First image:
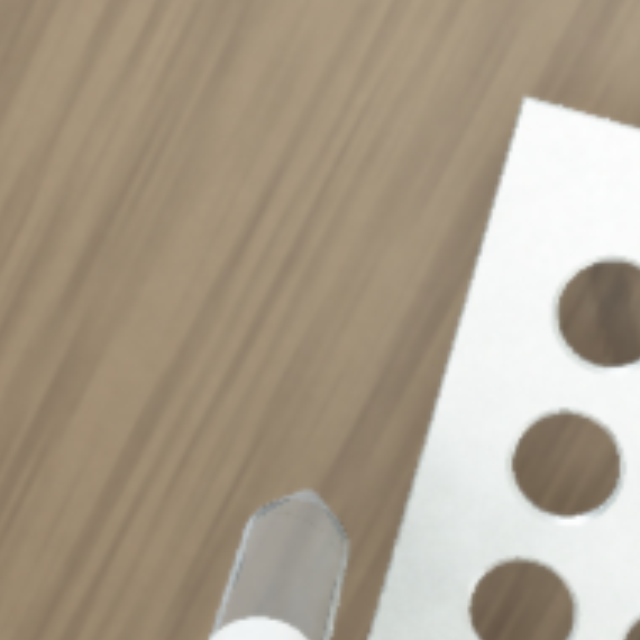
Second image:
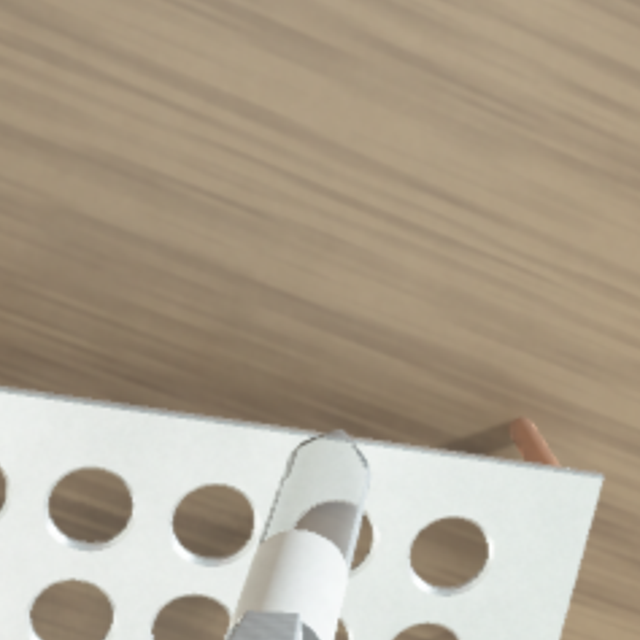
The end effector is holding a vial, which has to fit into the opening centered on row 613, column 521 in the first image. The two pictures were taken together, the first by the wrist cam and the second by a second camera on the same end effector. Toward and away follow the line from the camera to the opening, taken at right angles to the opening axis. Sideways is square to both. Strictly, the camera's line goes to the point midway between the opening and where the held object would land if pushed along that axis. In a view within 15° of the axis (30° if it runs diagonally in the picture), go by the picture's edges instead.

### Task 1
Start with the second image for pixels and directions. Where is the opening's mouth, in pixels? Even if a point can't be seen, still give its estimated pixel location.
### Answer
(214, 525)
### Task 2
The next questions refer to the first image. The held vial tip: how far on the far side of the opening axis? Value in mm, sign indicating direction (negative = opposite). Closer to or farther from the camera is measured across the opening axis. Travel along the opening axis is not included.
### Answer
-5
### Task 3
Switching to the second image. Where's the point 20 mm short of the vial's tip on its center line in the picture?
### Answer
(318, 506)
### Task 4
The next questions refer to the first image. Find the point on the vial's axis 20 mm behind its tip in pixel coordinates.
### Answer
(284, 586)
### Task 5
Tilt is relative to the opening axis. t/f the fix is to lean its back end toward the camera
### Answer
true
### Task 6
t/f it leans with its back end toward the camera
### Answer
false
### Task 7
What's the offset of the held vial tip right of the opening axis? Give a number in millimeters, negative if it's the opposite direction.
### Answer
-30
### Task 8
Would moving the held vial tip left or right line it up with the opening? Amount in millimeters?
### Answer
30 mm right
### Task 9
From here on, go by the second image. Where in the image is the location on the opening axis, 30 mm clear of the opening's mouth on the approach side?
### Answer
(224, 612)
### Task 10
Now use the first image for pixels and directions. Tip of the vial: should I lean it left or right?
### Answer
Right.
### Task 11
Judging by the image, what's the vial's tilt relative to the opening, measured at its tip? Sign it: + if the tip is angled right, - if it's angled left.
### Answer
-11°
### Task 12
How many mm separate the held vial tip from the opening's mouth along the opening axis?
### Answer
24 mm
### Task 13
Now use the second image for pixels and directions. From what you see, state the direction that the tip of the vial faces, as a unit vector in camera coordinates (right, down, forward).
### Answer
[0.12, -0.41, 0.91]
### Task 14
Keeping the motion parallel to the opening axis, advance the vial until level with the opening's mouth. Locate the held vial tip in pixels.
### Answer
(320, 382)
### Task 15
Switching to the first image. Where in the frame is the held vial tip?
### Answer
(307, 501)
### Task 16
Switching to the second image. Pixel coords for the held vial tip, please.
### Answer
(338, 438)
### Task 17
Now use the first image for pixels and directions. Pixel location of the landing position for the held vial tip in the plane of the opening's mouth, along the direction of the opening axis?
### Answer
(345, 460)
